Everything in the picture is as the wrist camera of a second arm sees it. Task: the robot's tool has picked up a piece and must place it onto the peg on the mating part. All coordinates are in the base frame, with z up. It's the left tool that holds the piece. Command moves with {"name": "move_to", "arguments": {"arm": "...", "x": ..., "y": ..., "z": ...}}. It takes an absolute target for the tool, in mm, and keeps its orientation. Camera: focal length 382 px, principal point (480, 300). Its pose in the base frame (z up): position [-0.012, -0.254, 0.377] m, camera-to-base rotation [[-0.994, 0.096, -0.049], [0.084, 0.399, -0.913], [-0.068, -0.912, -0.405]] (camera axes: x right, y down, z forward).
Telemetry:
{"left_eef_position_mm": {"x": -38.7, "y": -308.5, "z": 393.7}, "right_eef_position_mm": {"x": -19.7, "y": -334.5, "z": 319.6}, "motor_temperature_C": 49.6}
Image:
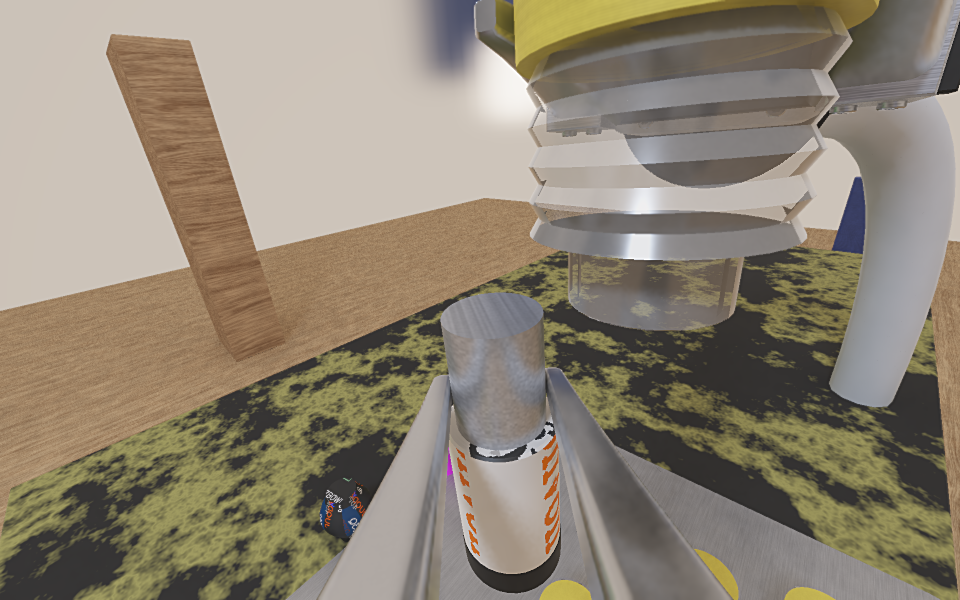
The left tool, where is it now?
{"x": -38.7, "y": -308.5, "z": 393.7}
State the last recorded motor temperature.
49.6 C
